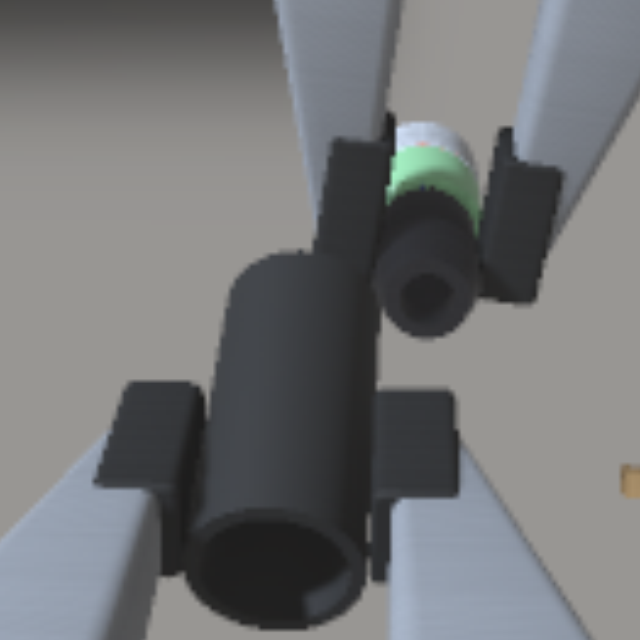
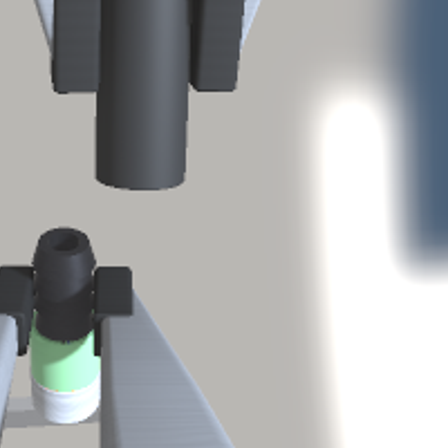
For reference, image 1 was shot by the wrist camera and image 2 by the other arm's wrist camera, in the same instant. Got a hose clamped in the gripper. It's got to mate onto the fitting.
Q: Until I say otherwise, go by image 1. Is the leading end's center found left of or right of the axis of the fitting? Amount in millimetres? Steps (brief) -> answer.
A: Leading end at (303, 310), fitting at (427, 299)
Gap along the axis ≈ 17.6 mm
Pushed straight on, it lands at (312, 252)
Its miss has a component of 117.5 px left
Scale that way ≈ 8.25 px/mm
Offset = 117.5 / 8.25 = 14.2 mm
Final answer: left, 14.2 mm
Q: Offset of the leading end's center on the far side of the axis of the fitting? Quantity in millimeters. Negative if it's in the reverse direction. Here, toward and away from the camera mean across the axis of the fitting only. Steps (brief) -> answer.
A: Image 1: leading end at (303, 310), fitting at (427, 299)
Image 2: leading end at (140, 178), fitting at (63, 241)
Let g be the gap along the axis, d the offset away from image 1's camera, and s the offset to the right in image 1
s ≈ -14.3 mm
In image 1 it looks 0.6 mm out along the axis: 0.4 g + 0.91 d + 0.09 s = 0.6
In image 2 it looks 11.7 mm out along the axis: 0.82 g + 0.57 d - 0.02 s = 11.7
Solving: g = 18.0 mm, d = -5.8 mm
Final answer: -5.8
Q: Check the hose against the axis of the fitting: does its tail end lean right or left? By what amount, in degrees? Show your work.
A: Leading end at (303, 310)
30 mm back along its center line: (281, 506)
If it were straight, that would be at (285, 441)
The difference has a component of 3.7 px left
At about 10.64 px/mm, that's 3.7 / 10.64 = 0.3 mm
Its tail end leans asin(0.3 / 30) = 1° that way, so its leading end points right
Final answer: left, 1°
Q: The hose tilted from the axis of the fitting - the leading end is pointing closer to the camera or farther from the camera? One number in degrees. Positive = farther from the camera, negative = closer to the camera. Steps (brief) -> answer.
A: If it were straight, the hose would be seen about 24° from end-on
It's seen about 39° from end-on
Its tail end leans 39 - 24 = 15° farther from the camera, so its leading end points closer to the camera
Final answer: -15
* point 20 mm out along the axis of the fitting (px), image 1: (430, 371)
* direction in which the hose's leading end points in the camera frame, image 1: [0.06, -0.64, 0.76]
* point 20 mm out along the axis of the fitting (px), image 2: (63, 155)
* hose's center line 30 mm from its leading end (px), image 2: (143, 19)
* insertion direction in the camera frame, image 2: [-0.02, 0.82, 0.57]
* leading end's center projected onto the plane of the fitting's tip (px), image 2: (135, 254)
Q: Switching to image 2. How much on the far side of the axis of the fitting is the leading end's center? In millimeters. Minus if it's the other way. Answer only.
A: -4.0
